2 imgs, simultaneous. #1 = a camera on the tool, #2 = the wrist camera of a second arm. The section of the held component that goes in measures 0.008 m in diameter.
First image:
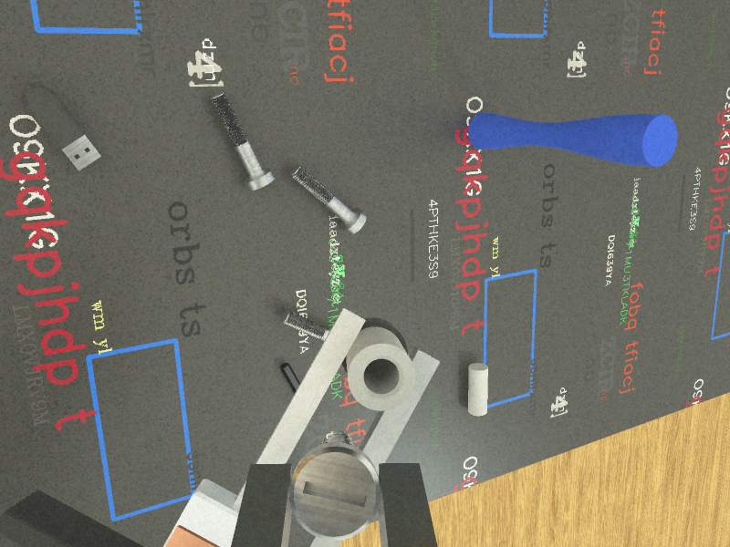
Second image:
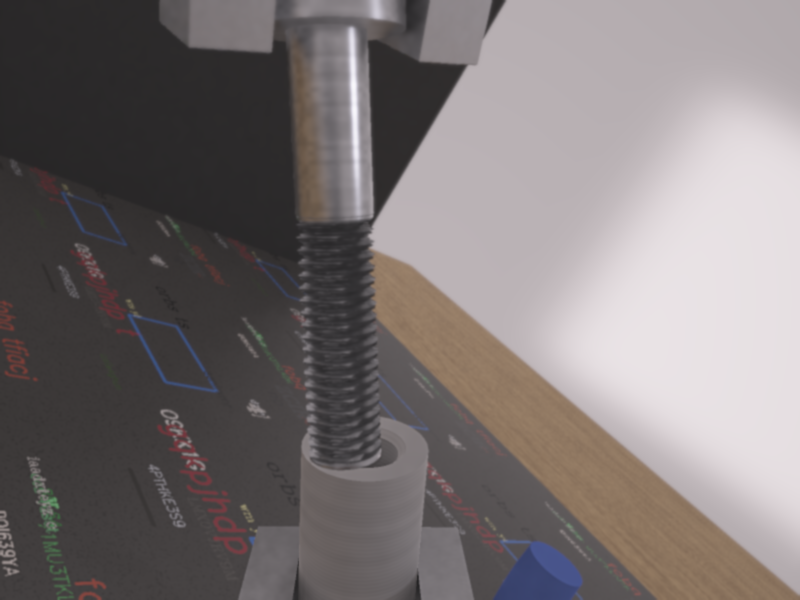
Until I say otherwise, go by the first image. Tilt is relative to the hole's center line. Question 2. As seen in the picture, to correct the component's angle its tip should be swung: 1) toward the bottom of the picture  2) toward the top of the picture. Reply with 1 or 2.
2
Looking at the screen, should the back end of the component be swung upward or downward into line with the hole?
downward
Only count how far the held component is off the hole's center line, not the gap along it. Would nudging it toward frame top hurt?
No
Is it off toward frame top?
No
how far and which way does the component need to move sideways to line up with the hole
11 mm right
